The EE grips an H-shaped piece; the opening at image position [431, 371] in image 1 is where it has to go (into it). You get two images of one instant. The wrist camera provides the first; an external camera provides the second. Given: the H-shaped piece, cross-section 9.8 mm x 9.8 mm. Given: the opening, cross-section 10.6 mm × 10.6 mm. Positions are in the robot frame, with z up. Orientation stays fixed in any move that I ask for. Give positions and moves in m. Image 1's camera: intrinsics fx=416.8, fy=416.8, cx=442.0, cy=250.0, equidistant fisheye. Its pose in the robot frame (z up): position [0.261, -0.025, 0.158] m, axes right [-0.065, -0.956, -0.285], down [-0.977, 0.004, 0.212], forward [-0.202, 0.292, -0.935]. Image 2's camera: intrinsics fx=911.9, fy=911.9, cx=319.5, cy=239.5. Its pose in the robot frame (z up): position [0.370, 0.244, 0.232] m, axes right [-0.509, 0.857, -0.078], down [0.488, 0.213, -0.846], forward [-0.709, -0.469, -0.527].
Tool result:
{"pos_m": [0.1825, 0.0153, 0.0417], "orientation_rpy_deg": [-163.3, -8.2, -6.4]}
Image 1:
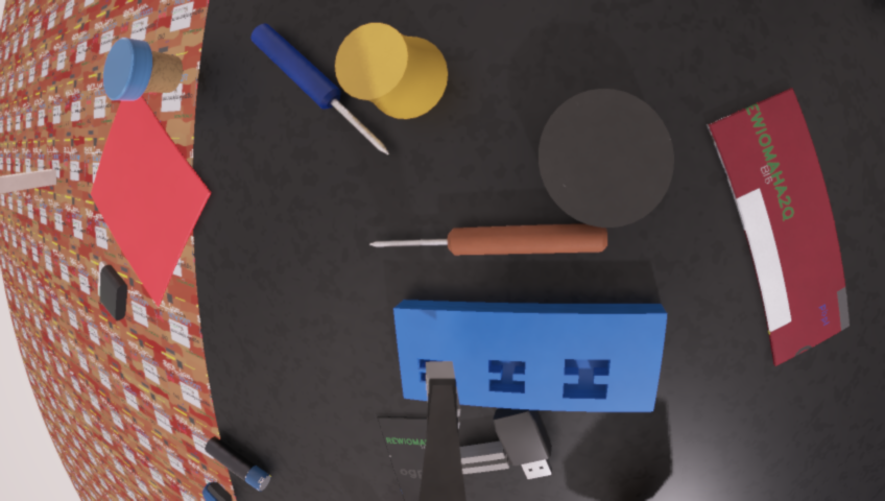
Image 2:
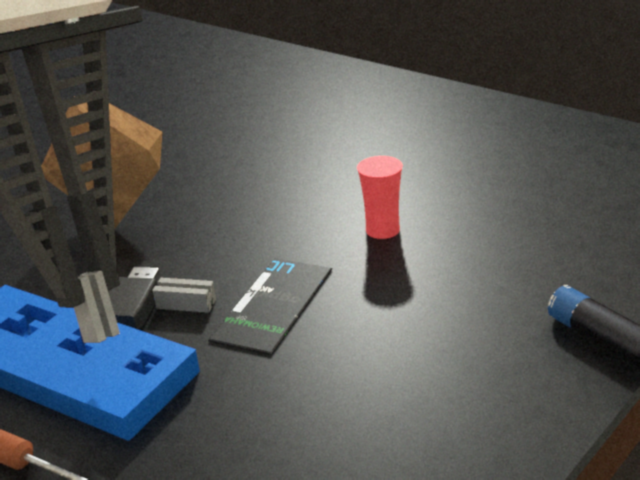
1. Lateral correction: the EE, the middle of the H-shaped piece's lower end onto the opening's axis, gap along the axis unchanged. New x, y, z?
[0.1732, 0.0239, 0.0417]
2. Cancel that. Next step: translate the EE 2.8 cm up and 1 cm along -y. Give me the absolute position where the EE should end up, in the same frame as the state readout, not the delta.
[0.1825, 0.0053, 0.0697]
